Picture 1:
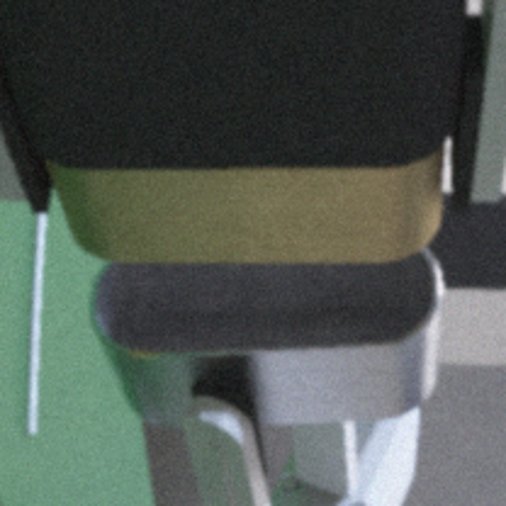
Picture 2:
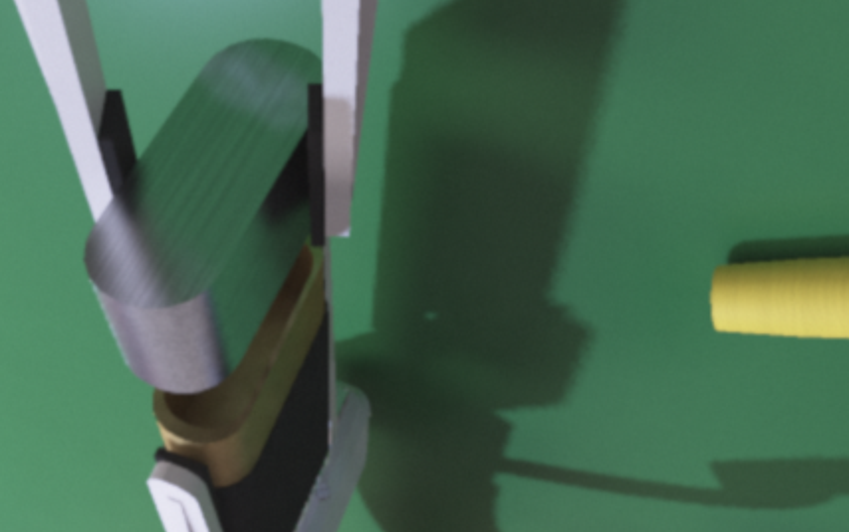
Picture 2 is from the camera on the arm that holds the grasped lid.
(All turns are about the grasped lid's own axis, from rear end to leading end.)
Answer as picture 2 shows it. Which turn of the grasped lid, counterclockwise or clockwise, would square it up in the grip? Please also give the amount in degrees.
Counterclockwise, 25°
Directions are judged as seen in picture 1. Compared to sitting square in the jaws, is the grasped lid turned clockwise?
No
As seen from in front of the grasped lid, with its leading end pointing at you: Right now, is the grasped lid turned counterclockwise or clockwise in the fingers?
Counterclockwise
